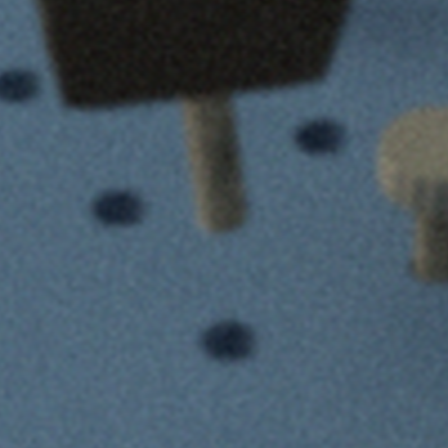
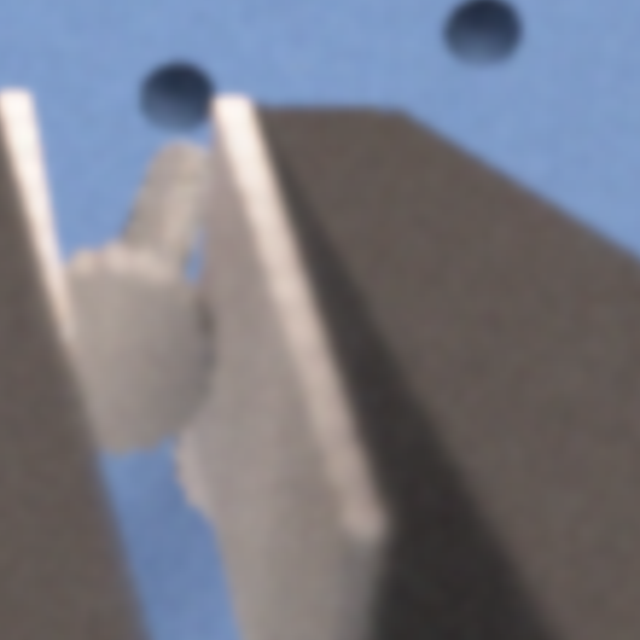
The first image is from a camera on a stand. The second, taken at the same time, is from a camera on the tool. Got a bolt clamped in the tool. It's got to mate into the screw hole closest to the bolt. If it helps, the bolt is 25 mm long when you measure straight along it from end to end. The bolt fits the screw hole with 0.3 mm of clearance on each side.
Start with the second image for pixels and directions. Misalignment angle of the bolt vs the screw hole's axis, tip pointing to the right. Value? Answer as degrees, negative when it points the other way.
8

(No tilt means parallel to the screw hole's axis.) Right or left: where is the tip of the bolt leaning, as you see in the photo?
right

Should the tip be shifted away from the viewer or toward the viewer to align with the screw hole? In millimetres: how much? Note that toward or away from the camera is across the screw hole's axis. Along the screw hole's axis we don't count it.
0.4 mm away

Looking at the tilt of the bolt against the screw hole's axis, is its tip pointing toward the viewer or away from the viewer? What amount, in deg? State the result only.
8 degrees away

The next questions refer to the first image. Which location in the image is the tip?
x=222, y=216

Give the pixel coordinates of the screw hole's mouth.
x=230, y=341

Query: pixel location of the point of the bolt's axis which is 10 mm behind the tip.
x=207, y=101

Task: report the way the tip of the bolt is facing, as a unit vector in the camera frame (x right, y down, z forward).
[0.17, 0.63, 0.76]

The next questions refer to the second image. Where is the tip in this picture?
x=183, y=173

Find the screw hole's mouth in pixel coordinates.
x=177, y=98

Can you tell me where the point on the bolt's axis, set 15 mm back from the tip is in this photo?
x=142, y=280

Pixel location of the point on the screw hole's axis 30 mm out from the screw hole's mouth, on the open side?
x=221, y=395

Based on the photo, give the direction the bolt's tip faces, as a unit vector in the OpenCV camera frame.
[0.19, -0.25, 0.95]

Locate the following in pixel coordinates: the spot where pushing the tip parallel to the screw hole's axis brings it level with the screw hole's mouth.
x=171, y=90

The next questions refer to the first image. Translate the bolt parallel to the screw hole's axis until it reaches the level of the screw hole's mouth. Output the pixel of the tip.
x=225, y=345
